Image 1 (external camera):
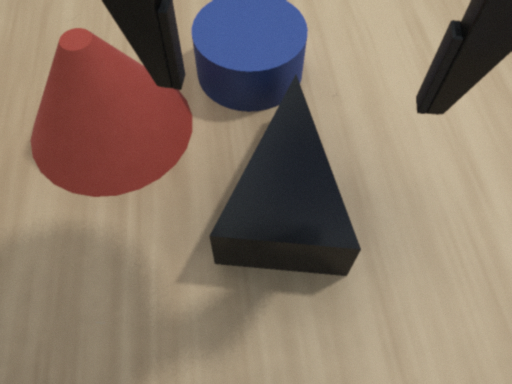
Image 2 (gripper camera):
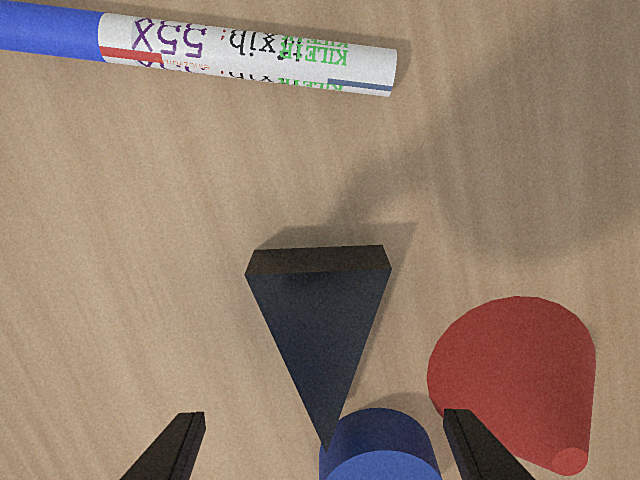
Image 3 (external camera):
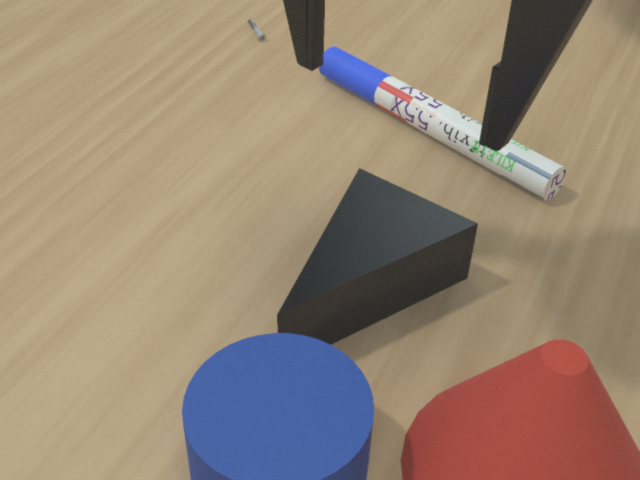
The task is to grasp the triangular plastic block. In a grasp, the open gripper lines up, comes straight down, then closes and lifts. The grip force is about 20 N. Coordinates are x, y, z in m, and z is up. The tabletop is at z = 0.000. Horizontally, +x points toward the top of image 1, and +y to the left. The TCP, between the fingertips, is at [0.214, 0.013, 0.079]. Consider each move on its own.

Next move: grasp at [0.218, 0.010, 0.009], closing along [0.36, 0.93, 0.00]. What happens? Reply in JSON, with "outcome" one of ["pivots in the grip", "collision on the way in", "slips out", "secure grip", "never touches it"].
{"outcome": "secure grip"}

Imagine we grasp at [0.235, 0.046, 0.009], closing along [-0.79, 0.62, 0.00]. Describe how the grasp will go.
The fingers miss it, and close on air.

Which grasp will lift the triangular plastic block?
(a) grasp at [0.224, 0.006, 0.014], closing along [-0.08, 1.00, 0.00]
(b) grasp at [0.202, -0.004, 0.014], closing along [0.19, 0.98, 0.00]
(a)

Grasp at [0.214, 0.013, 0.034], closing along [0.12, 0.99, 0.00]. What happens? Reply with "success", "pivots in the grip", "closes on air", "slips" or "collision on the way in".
closes on air

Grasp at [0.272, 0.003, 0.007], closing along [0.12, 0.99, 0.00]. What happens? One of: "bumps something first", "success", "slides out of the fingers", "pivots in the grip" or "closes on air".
bumps something first
